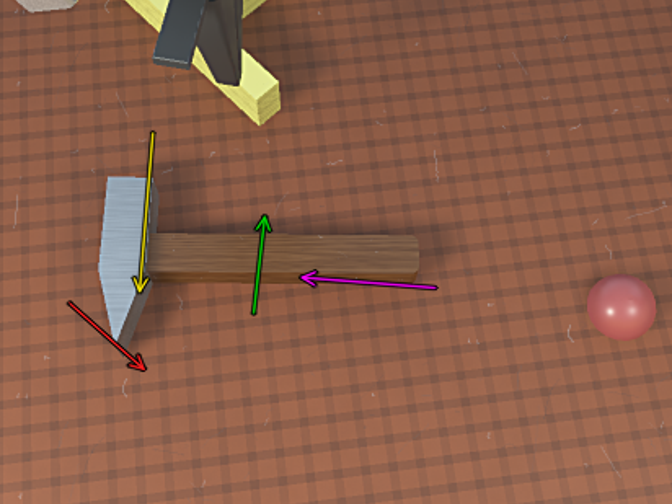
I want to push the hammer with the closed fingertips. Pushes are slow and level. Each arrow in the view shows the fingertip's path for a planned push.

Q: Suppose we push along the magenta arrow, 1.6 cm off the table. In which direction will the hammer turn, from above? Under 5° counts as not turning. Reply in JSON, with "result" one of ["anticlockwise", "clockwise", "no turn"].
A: {"result": "no turn"}
